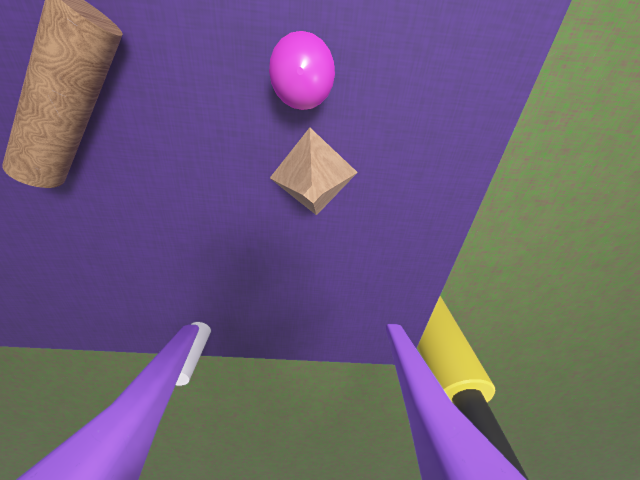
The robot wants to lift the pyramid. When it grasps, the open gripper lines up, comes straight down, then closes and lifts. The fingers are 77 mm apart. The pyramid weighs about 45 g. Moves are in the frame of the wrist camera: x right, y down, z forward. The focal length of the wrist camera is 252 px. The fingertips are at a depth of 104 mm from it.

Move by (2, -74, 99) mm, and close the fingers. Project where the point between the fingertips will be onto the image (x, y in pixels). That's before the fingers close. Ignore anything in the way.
(309, 192)

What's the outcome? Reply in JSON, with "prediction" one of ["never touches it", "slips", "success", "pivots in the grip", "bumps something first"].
{"prediction": "slips"}

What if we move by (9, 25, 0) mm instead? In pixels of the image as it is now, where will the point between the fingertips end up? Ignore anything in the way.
(315, 386)

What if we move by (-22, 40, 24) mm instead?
(254, 390)
